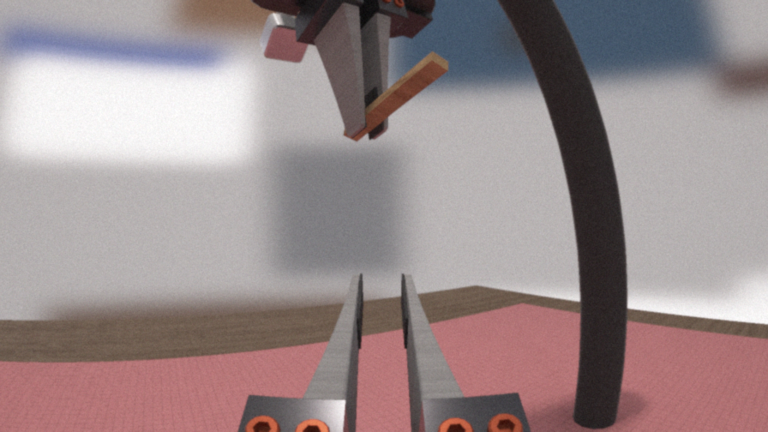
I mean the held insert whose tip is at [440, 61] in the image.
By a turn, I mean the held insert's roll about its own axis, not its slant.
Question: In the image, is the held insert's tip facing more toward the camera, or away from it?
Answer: toward
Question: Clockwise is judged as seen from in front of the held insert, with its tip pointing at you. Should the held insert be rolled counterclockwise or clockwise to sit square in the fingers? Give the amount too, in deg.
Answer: counterclockwise, 20°
